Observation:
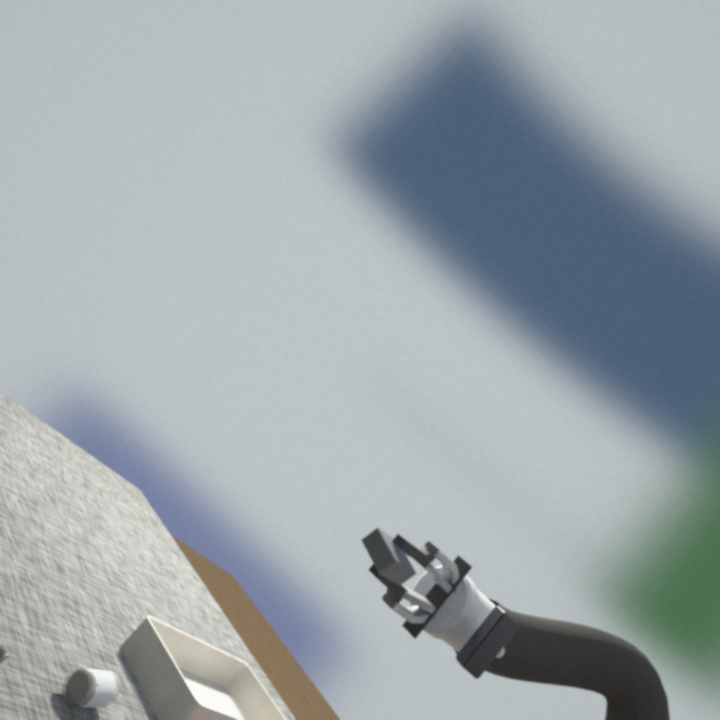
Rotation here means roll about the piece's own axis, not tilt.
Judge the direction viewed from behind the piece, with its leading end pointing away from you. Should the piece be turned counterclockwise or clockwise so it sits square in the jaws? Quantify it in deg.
17° clockwise

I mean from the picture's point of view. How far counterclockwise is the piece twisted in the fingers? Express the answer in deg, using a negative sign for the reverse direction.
-17

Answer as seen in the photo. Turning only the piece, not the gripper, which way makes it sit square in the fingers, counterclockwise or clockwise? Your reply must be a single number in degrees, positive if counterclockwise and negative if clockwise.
17

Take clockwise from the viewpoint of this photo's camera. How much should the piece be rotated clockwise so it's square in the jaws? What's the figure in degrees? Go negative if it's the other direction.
-17
